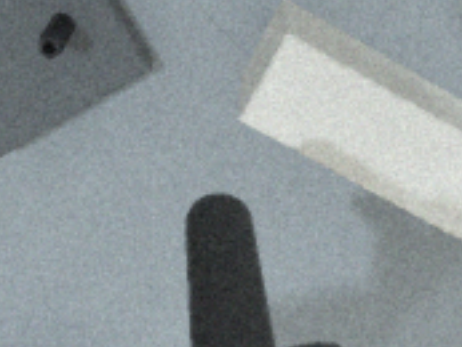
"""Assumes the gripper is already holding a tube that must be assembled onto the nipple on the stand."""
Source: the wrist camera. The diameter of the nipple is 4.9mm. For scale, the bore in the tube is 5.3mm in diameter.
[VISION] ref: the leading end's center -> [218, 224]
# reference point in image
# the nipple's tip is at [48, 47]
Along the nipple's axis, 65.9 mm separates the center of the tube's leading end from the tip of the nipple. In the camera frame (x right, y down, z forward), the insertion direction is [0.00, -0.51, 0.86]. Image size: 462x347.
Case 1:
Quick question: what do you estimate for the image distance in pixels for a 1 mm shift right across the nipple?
5.8
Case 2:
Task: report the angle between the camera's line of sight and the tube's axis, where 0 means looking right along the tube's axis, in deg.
22
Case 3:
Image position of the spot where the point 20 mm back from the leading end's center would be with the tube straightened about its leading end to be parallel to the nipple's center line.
[214, 288]
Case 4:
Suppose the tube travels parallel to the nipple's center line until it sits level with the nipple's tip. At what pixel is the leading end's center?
[227, 86]
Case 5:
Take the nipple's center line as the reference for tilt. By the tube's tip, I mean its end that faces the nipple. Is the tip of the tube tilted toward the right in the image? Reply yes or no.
no
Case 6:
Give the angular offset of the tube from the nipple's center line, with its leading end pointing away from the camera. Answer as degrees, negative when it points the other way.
+2
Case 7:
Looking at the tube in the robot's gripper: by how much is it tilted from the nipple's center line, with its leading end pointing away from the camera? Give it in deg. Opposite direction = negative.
+2
